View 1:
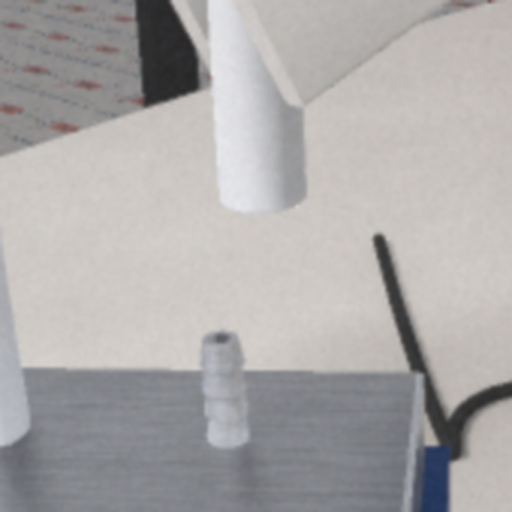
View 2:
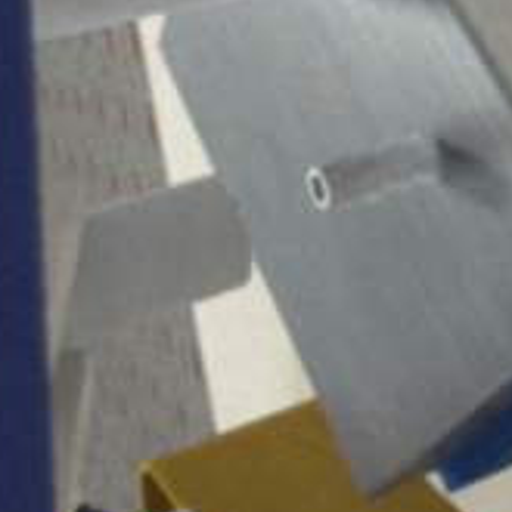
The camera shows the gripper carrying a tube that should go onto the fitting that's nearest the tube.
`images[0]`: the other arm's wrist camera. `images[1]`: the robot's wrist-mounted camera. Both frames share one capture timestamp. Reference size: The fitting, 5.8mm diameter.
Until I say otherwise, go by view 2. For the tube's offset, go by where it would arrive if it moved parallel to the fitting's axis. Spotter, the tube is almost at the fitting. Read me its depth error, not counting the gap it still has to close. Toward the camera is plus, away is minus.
+10.7 mm
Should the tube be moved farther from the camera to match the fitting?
Yes
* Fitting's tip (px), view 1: (220, 338)
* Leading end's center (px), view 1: (263, 197)
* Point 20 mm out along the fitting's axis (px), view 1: (207, 189)
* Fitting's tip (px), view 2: (318, 188)
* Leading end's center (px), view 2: (227, 229)
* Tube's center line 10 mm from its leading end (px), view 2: (128, 261)
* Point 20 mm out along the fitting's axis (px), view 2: (145, 240)
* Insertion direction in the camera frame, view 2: [0.89, -0.21, 0.40]
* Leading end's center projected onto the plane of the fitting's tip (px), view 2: (365, 187)
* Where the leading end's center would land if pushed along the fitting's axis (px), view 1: (271, 305)
